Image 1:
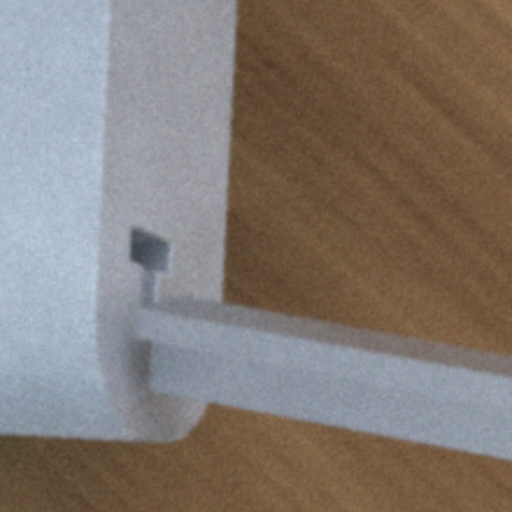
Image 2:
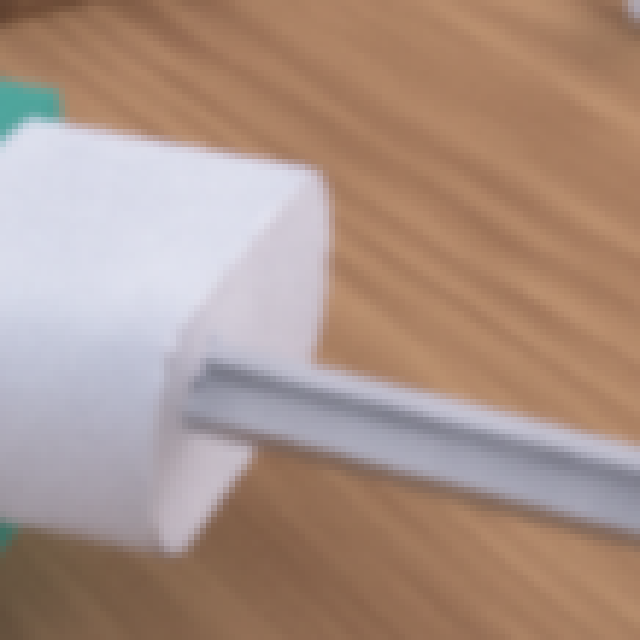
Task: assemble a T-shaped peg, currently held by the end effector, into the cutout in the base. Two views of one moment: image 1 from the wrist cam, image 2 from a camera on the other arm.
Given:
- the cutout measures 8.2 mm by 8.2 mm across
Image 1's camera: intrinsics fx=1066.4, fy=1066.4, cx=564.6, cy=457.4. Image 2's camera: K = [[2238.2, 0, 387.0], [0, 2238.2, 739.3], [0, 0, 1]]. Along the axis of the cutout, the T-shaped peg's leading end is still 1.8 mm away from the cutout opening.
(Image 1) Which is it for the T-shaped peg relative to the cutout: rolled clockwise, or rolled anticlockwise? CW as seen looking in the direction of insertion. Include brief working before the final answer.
Across its tip, its midline runs from (156, 387) to (159, 301)
Matched to the cutout, that would run from (150, 388) to (165, 301)
So it's rolled about 17° anticlockwise
So: Anticlockwise
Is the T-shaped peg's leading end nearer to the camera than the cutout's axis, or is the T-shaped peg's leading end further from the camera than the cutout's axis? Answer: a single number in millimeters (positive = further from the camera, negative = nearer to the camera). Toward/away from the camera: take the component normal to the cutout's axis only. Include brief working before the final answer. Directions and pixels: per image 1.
Image 1: tip at (158, 344), cutout at (150, 280)
Image 2: tip at (201, 394), cutout at (205, 381)
Let g be the gap along the axis, d the offset away from image 1's camera, and s the offset downward in image 1
s ≈ 5.7 mm
In image 1 it looks 0.5 mm out along the axis: 0.91 g + 0.42 d - 0.01 s = 0.5
In image 2 it looks 1.4 mm across the axis (down is positive): 0.81 d + 0.59 s = 1.4
Solving: g = 1.7 mm, d = -2.4 mm
So: -2.4
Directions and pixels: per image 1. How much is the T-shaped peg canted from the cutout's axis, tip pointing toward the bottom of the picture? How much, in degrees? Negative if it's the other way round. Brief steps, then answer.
Tip at (158, 344)
30 mm back along its center line: (485, 406)
If it were straight, that would be at (491, 361)
The difference has a component of 44.9 px toward the bottom of the picture
At about 11.44 px/mm, that's 44.9 / 11.44 = 3.9 mm
Its rear end leans asin(3.9 / 30) = 7° that way, so its tip points toward the top of the picture
So: -7
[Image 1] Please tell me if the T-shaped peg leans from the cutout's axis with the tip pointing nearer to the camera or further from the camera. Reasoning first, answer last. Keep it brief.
If it were straight, the T-shaped peg would be seen about 66° from end-on
It's seen about 64° from end-on
Its rear end leans 66 - 64 = 2° nearer to the camera, so its tip points further from the camera
So: Further
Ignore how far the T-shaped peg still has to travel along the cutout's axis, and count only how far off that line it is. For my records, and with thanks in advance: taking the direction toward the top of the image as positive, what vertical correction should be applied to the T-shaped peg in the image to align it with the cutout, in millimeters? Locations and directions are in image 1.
+5.7 mm
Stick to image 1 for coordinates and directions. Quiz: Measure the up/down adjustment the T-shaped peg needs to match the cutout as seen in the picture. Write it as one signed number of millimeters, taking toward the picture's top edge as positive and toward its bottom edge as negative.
+5.7 mm
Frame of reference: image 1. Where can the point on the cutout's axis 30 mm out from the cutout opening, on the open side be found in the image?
(477, 296)
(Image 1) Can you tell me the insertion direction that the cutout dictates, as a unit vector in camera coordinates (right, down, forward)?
[-1.00, -0.05, 0.05]
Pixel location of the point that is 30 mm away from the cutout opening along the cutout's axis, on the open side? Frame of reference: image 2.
(484, 437)
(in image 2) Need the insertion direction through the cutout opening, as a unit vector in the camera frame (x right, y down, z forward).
[-0.96, -0.22, 0.20]
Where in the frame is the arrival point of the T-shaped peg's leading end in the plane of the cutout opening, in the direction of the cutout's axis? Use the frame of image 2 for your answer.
(184, 391)
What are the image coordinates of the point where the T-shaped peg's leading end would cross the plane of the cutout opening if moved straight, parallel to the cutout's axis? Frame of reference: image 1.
(138, 343)
